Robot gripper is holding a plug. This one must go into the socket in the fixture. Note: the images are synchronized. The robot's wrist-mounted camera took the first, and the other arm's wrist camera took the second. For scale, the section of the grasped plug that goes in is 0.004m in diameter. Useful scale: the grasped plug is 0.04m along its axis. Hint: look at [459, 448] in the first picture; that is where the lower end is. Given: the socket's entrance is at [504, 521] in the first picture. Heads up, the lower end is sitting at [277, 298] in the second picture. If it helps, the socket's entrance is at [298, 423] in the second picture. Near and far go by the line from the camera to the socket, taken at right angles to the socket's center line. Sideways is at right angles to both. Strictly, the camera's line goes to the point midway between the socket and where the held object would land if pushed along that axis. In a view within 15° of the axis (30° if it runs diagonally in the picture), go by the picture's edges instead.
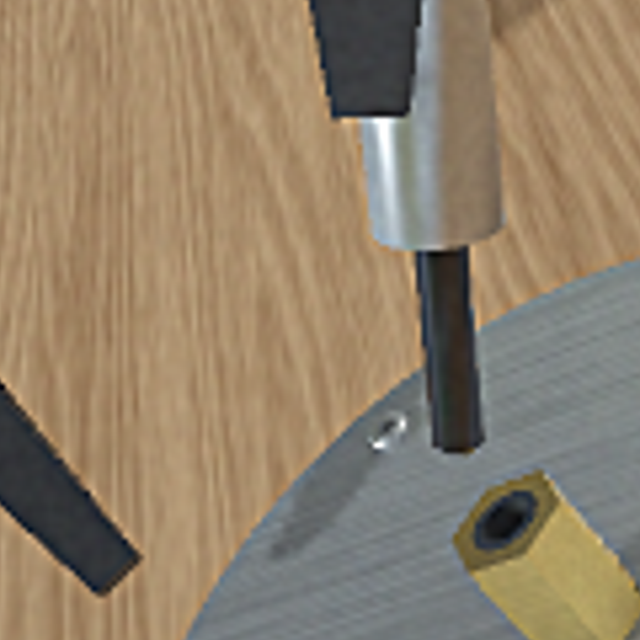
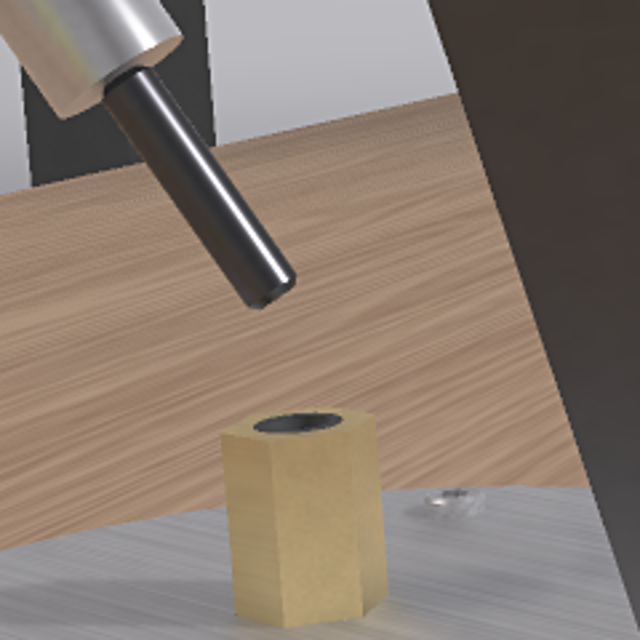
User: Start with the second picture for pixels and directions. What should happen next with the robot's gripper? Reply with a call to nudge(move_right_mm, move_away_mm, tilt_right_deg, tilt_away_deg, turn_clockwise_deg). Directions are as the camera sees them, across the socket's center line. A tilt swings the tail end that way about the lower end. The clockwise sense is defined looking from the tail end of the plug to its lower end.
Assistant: nudge(0.7, -1.4, 30, -10, 0)
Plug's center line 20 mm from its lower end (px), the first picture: [435, 199]
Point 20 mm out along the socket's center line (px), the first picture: [352, 348]
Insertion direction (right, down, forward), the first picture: [0.59, 0.68, 0.43]
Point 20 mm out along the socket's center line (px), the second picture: [274, 125]
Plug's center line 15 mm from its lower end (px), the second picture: [147, 114]
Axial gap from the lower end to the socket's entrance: 8.3 mm
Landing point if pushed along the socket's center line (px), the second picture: [287, 420]
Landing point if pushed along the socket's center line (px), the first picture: [520, 518]
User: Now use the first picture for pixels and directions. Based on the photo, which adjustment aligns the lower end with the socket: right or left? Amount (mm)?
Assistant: 1.0 mm left
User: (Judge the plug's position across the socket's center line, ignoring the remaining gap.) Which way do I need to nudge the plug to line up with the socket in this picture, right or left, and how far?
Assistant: Left, 1.0 mm
